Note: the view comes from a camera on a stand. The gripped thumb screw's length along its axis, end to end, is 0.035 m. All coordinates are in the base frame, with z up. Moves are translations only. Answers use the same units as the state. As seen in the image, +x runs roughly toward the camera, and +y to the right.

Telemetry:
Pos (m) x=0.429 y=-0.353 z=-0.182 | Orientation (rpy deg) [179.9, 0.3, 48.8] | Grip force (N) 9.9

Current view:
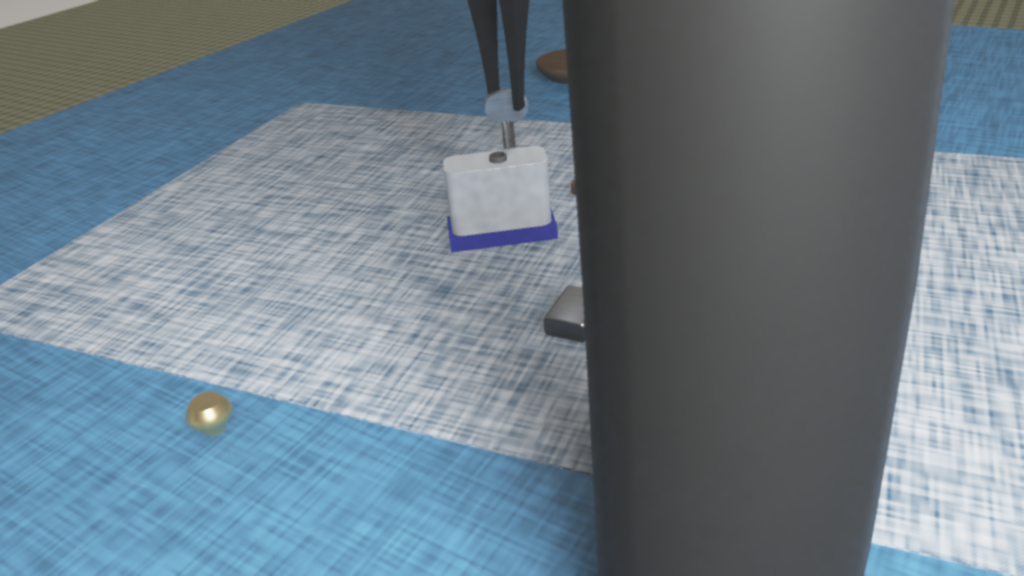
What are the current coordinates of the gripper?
x=0.429 y=-0.353 z=-0.182
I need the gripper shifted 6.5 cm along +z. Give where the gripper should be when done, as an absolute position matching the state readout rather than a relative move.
x=0.429 y=-0.353 z=-0.117
